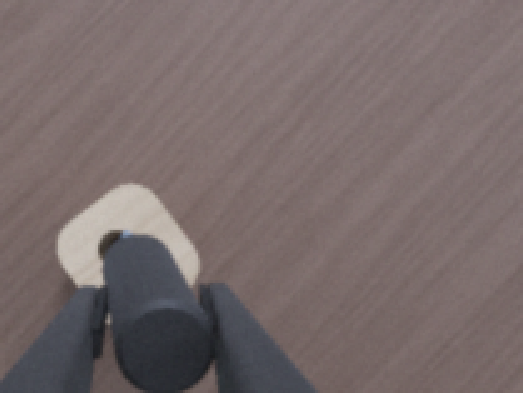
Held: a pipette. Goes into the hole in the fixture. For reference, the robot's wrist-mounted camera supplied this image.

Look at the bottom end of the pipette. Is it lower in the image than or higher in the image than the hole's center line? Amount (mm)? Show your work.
Tip at (126, 234), hole at (117, 249)
Gap along the axis ≈ 30.5 mm
Pushed straight in, it lands at (129, 239)
Its miss has a component of 10.2 px up in the image
Scale that way ≈ 3.79 px/mm
Offset = 10.2 / 3.79 = 2.7 mm
Answer: Higher, 2.7 mm

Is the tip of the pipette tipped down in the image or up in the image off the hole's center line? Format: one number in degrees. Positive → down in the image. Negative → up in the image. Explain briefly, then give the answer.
Tip at (126, 234)
50 mm back along its center line: (144, 286)
If it were straight, that would be at (119, 221)
The difference has a component of 64.9 px down in the image
At about 5.76 px/mm, that's 64.9 / 5.76 = 11.3 mm
Its rear end leans asin(11.3 / 50) = 13° that way, so its tip points up in the image
Answer: -13

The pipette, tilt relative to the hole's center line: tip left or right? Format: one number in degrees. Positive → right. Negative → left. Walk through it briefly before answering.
Tip at (126, 234)
50 mm back along its center line: (144, 286)
If it were straight, that would be at (119, 221)
The difference has a component of 25.0 px right
At about 5.76 px/mm, that's 25.0 / 5.76 = 4.3 mm
Its rear end leans asin(4.3 / 50) = 5° that way, so its tip points left
Answer: -5
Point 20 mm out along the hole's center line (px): (114, 247)
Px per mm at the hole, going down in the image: 3.8
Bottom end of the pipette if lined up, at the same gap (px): (112, 246)
